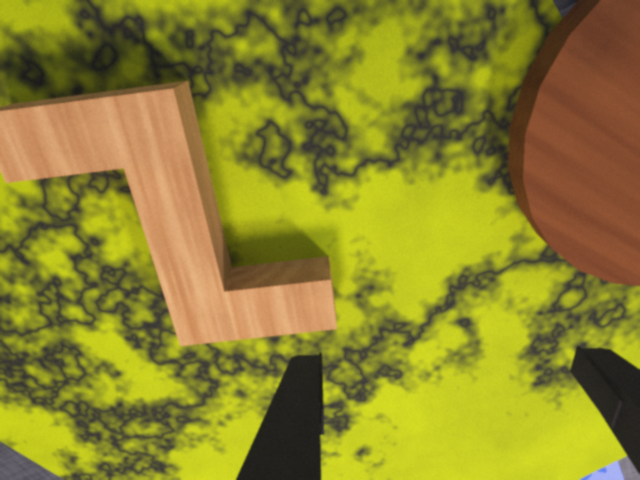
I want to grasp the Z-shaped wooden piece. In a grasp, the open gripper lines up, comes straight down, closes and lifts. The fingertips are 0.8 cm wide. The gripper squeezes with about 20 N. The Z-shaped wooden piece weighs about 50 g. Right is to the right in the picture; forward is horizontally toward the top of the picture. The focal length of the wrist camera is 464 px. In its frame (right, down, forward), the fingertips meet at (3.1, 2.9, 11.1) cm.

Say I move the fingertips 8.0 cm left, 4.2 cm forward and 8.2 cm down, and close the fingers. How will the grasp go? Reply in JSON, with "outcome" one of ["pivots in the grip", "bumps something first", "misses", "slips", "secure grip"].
{"outcome": "bumps something first"}

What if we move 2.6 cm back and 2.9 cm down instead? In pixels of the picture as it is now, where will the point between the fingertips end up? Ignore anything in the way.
(414, 366)

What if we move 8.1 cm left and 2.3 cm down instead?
(141, 309)

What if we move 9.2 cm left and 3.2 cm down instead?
(111, 292)

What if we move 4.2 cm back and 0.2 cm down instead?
(428, 472)

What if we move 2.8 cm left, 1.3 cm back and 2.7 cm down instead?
(328, 335)

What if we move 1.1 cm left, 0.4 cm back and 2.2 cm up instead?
(420, 454)

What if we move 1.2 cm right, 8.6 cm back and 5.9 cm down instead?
(415, 425)
